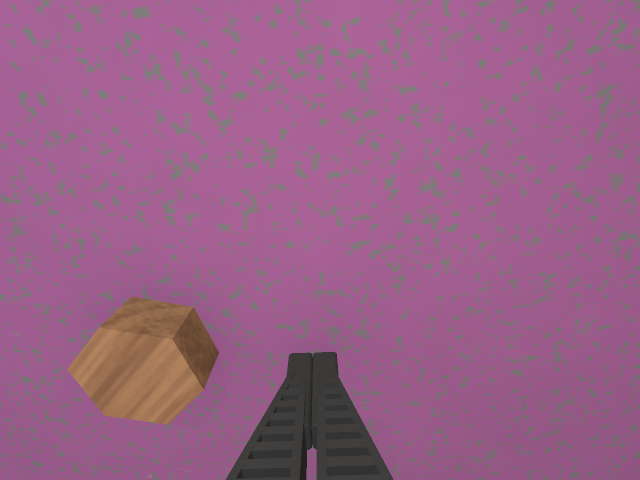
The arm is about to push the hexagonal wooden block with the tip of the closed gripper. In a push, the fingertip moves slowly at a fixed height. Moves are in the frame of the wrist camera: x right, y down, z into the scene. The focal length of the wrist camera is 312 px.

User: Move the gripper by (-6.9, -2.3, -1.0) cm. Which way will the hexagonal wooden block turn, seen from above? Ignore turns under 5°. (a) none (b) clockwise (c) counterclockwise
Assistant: c

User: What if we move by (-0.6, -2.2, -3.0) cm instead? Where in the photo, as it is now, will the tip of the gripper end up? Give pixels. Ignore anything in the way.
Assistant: (293, 331)

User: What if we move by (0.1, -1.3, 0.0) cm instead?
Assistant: (315, 331)

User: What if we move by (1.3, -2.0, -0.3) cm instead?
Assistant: (344, 317)
